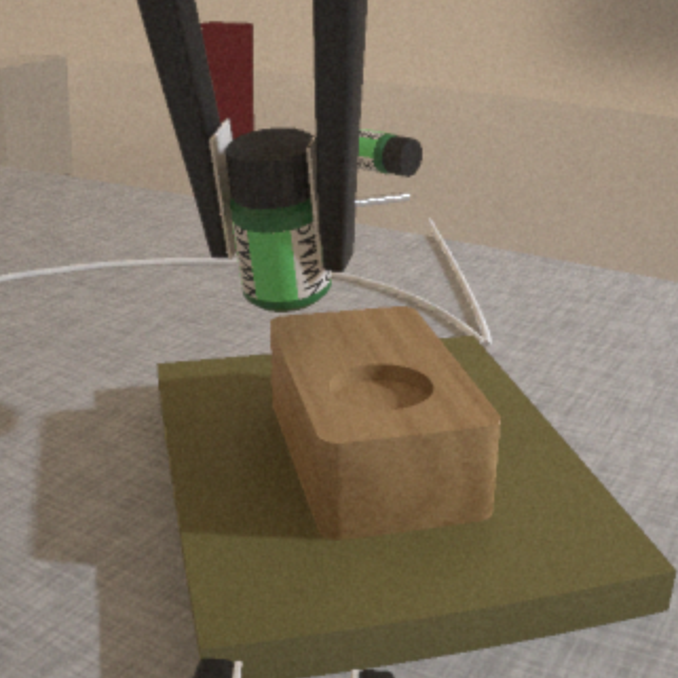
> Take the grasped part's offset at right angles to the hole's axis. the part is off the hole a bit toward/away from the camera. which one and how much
away, 34.4 mm

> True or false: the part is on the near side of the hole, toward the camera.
False

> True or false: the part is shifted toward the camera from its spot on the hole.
False

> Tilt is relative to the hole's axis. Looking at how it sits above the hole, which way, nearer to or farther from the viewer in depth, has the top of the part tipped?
Toward the viewer

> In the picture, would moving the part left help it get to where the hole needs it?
No

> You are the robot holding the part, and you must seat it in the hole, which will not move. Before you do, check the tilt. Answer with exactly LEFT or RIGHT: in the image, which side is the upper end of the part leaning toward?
LEFT
